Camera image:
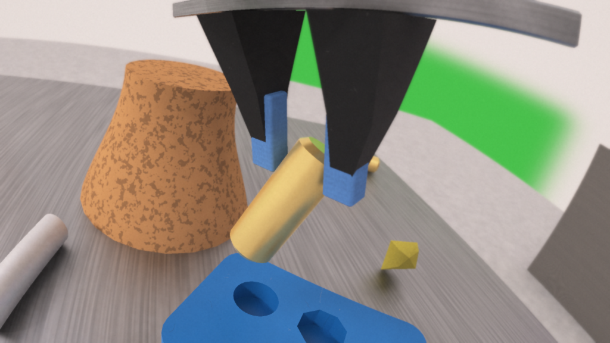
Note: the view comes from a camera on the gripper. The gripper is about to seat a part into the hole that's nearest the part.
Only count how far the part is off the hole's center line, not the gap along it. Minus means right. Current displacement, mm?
7.5 mm
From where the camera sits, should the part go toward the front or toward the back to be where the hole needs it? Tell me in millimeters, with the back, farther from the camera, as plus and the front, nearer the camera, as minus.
-3.4 mm
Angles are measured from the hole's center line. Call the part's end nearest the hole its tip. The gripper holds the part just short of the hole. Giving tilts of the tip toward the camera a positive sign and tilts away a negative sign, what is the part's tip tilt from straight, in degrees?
+6°
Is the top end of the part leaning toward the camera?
No
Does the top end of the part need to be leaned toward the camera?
Yes
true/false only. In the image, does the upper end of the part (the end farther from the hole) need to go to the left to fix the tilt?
true
